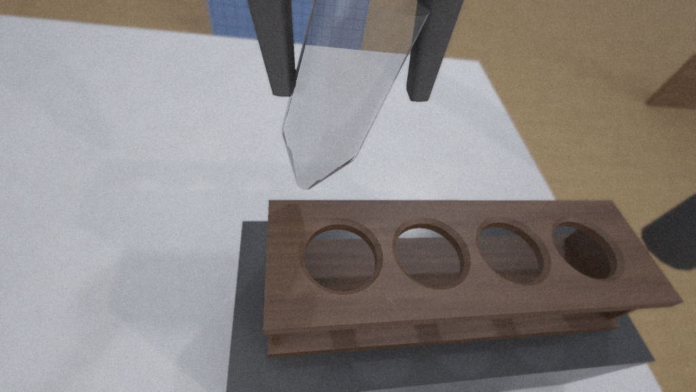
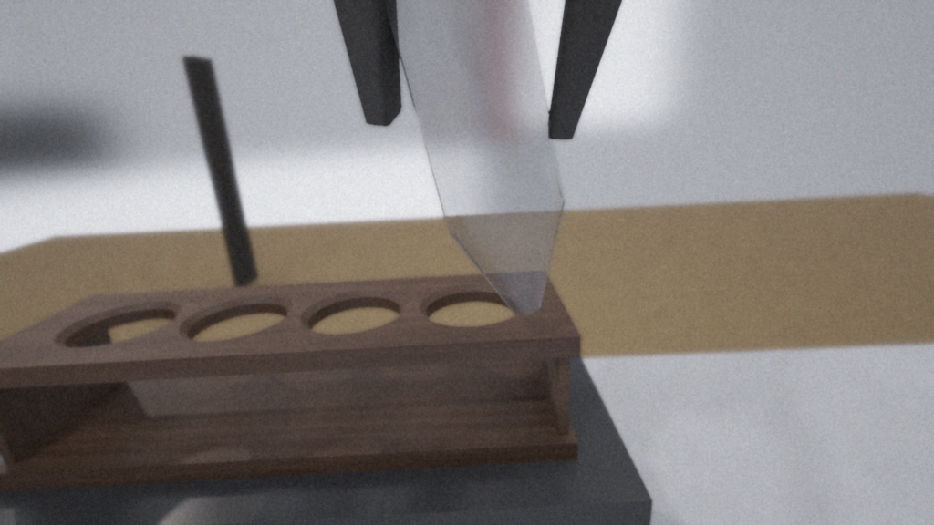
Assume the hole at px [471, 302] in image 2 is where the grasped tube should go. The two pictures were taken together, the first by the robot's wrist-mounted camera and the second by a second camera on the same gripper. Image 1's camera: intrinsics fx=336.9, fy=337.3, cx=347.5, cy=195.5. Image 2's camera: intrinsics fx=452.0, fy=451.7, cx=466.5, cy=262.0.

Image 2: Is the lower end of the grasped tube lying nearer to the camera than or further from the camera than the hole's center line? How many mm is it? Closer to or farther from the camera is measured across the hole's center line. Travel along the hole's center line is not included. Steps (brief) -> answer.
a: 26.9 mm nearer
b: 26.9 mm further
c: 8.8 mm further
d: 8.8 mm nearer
Image 2: tip at [526, 308], hole at [471, 302]
Image 1: tip at [304, 183], hole at [341, 253]
Let g be the gap along the axis, d the offset away from image 2's camera, and s the offset to the right in image 2
s ≈ 15.9 mm
In image 2 it looks -2.1 mm out along the axis: 0.92 g + 0.4 d - 0.02 s = -2.1
In image 1 it looks 23.5 mm out along the axis: 0.48 g - 0.84 d - 0.24 s = 23.5
Solving: g = 9.8 mm, d = -26.9 mm
Answer: a
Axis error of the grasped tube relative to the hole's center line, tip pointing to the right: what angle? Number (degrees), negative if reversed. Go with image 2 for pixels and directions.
+11
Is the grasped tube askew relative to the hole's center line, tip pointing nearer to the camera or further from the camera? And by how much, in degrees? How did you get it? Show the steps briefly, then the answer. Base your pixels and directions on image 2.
If it were straight, the grasped tube would be seen about 66° from end-on
It's seen about 63° from end-on
Its tail end leans 66 - 63 = 3° nearer to the camera, so its tip points further from the camera
Answer: 3° further
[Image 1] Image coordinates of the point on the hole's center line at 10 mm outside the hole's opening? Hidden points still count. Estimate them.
[345, 240]
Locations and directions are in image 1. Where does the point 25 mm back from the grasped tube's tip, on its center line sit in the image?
[321, 139]
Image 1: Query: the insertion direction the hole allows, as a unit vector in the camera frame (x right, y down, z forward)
[-0.15, 0.60, 0.78]
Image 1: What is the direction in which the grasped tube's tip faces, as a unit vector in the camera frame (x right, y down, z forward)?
[-0.33, 0.61, 0.72]
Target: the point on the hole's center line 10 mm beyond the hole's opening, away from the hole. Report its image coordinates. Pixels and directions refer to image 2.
[469, 274]
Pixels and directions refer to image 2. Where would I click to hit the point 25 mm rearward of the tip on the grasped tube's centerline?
[505, 217]
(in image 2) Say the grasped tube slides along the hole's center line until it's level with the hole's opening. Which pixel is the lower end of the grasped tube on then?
[526, 341]
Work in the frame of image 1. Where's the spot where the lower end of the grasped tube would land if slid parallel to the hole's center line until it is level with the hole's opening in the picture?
[303, 197]
